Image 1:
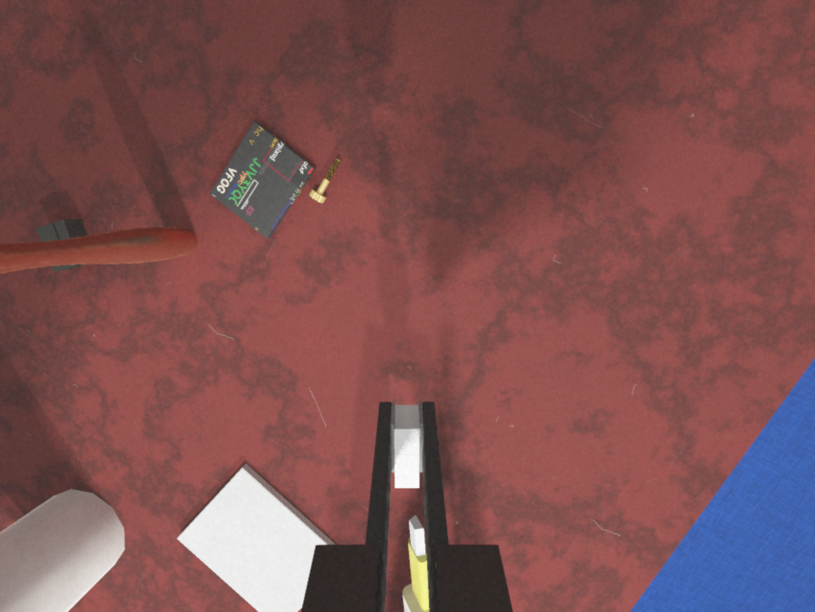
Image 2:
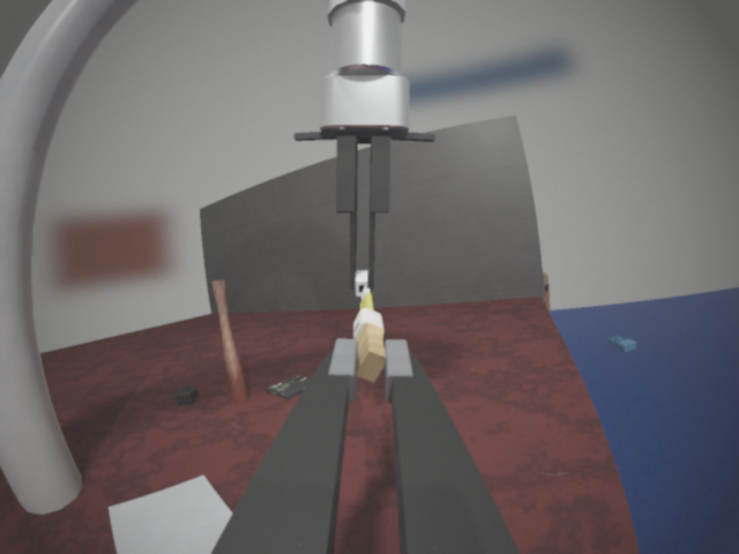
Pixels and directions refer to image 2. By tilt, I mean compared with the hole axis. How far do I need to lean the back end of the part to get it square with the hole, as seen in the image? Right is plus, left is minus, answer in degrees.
-4°

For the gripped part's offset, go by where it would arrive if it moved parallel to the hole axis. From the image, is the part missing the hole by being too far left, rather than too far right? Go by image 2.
No

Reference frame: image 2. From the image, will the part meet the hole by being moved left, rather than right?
Yes

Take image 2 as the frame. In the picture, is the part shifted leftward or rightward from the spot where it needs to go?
It's shifted rightward.

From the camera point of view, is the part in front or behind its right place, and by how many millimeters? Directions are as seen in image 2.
In front, 5.8 mm

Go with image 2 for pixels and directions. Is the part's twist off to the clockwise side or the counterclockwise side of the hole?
clockwise

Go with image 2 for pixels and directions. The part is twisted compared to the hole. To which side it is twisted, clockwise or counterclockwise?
Clockwise

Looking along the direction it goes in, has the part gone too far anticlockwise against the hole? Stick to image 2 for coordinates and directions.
No
